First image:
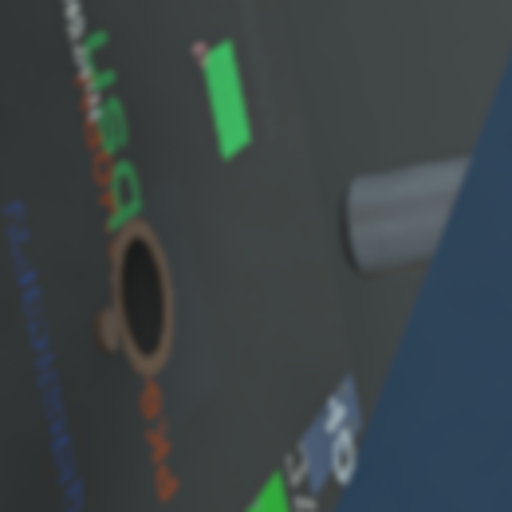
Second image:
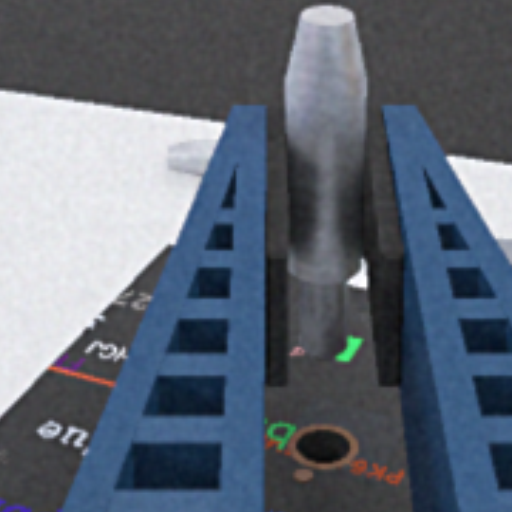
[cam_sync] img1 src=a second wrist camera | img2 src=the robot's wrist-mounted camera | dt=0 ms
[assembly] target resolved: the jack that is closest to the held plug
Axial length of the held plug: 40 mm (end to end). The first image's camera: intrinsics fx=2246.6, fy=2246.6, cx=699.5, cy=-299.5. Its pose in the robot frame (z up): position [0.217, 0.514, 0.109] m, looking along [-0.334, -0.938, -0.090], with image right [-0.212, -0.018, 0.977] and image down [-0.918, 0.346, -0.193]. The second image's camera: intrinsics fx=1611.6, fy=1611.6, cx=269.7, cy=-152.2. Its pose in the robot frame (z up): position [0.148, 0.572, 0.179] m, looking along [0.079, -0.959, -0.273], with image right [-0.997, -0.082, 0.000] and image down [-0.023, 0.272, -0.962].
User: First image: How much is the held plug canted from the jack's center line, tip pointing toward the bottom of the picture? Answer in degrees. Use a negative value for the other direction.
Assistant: 0
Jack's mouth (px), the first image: (142, 296)
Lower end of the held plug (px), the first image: (349, 232)
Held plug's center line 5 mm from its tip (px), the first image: (441, 215)
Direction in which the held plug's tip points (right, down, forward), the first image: [-0.98, 0.19, 0.09]
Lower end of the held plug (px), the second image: (323, 350)
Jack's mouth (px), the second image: (323, 446)
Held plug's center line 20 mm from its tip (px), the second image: (325, 189)
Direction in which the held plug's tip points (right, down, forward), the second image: [0.00, 0.96, 0.27]
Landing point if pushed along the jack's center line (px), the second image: (322, 433)
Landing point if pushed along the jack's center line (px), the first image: (152, 267)
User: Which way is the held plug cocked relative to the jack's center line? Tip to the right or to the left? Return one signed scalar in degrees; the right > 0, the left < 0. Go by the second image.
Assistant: 0
